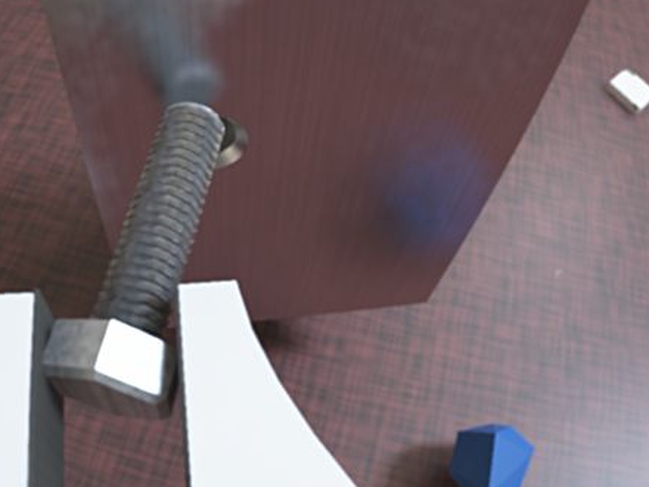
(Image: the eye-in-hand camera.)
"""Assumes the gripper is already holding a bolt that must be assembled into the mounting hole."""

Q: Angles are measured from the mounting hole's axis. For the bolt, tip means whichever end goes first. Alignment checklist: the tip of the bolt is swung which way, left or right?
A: right

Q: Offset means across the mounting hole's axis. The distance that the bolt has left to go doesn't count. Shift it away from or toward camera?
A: Away

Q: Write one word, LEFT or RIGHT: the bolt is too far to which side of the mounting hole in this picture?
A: LEFT
